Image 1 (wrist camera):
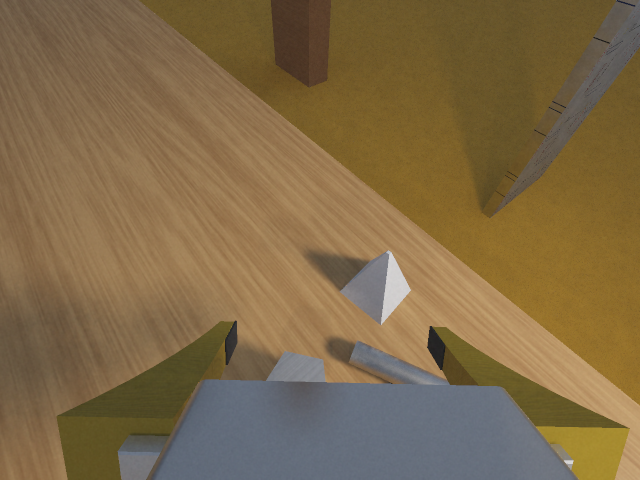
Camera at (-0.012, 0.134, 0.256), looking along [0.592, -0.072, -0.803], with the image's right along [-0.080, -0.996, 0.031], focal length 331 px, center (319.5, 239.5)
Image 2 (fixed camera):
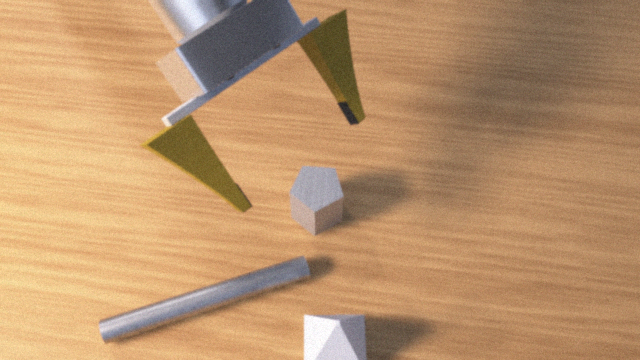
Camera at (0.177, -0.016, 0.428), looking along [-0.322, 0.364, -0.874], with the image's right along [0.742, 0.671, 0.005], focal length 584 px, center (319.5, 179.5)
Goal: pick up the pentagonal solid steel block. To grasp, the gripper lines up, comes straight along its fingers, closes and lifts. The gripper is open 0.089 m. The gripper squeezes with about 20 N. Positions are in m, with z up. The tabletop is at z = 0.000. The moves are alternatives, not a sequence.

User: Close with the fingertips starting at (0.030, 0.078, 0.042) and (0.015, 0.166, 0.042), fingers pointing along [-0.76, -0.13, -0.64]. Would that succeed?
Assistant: No

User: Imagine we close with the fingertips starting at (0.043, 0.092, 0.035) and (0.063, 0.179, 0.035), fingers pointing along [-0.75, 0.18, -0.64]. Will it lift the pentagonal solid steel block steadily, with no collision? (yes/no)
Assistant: yes

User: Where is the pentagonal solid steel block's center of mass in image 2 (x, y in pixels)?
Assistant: (317, 200)

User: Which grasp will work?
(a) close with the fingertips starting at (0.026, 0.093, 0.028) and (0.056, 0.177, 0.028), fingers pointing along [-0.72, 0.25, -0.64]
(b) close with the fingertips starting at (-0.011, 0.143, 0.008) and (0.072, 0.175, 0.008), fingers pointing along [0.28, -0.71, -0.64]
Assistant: (a)

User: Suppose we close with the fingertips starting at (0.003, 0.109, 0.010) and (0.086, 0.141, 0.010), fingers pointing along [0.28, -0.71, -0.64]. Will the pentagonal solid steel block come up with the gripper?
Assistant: Yes

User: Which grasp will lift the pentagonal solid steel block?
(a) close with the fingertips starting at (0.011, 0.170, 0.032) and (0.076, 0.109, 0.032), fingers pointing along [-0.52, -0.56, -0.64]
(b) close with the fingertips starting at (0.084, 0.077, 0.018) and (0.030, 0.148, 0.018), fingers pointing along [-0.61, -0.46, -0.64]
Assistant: (a)

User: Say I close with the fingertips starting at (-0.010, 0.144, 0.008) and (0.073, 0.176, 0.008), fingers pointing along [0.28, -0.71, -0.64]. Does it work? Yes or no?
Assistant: No

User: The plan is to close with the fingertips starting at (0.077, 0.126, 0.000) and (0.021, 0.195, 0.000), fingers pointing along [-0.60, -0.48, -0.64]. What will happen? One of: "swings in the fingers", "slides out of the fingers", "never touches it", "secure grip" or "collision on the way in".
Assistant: collision on the way in
